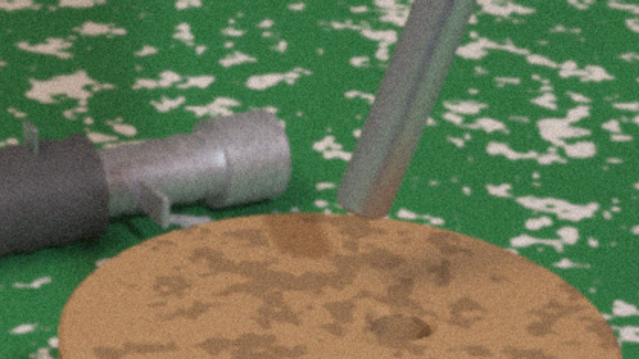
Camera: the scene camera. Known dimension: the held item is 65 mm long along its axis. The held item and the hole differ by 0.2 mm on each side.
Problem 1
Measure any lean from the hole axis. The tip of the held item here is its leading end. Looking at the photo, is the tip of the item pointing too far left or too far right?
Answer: It's pointing too far left.

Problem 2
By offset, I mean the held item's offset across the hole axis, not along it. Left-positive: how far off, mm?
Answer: 5 mm

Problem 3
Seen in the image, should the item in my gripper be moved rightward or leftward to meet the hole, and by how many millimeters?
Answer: Rightward, 5 mm

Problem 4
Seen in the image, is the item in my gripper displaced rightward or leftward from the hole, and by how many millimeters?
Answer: Leftward, 5 mm

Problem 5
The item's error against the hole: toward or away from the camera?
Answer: Away
